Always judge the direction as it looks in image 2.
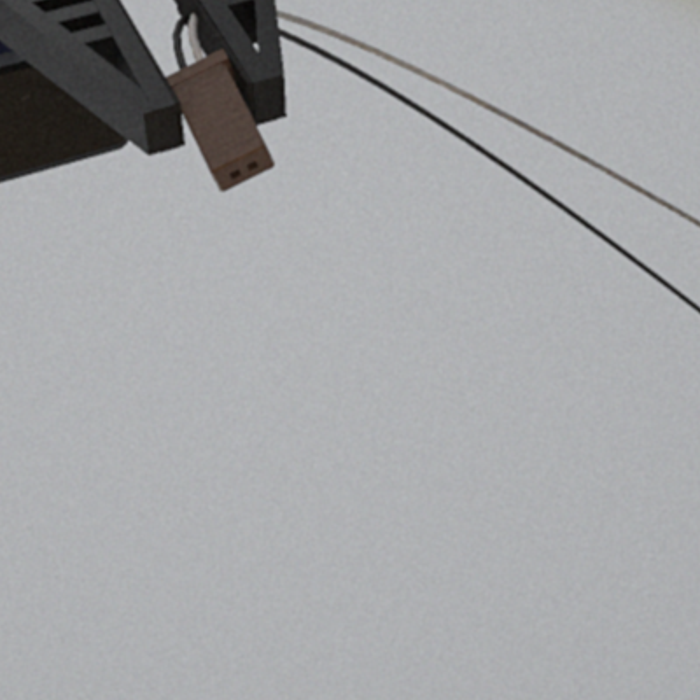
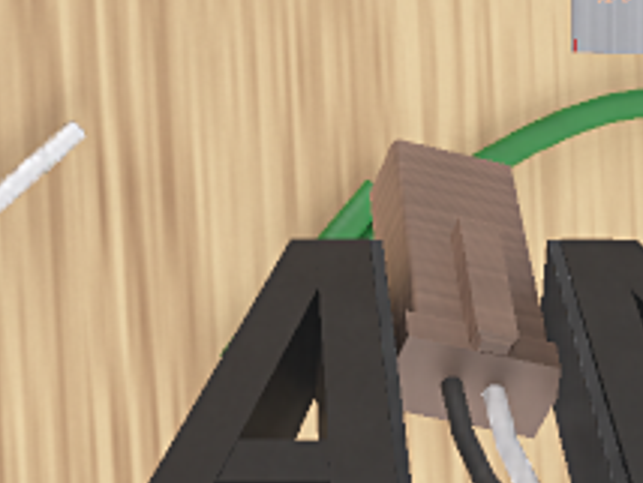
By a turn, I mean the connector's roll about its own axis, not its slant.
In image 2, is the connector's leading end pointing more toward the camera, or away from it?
away
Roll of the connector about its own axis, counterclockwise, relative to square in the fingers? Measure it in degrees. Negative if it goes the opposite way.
-16.7
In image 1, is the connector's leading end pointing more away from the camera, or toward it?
toward
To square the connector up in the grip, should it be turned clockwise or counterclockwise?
counterclockwise
